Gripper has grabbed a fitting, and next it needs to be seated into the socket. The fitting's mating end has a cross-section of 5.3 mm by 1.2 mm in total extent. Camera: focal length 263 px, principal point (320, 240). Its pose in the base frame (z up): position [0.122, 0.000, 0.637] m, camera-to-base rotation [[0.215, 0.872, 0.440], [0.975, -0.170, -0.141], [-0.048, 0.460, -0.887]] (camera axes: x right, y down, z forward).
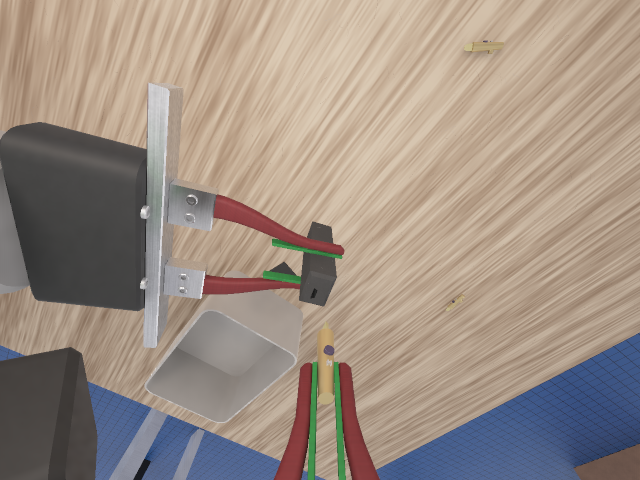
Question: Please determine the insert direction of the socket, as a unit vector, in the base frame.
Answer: [-0.02, -0.05, -1.00]

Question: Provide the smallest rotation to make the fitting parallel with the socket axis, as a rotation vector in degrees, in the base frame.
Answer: [0, 5, 0]

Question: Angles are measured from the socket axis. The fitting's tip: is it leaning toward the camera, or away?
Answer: away

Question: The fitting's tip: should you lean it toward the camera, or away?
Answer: toward

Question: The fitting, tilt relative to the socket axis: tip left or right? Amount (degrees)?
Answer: 1° right

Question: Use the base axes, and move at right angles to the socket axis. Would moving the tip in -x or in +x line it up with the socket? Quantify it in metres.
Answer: 0.0060 m -x

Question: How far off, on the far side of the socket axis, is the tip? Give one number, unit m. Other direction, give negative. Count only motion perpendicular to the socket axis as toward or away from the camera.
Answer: 0.0051

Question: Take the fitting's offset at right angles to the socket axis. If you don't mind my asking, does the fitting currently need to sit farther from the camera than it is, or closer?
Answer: closer

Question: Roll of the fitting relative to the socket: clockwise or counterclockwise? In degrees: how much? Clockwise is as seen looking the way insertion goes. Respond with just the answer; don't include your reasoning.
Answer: 2° clockwise

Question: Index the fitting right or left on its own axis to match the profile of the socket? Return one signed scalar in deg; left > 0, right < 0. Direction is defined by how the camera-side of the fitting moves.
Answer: 2

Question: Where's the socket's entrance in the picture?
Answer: (314, 293)

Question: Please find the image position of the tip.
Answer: (325, 324)

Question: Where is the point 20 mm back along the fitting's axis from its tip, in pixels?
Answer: (325, 364)

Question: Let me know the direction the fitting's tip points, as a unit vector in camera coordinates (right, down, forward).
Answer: [0.01, -0.39, 0.92]

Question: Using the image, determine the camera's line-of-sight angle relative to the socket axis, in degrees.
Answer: 40

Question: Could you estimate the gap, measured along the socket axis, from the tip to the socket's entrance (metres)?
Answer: 0.0129

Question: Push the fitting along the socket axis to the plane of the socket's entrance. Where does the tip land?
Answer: (324, 302)
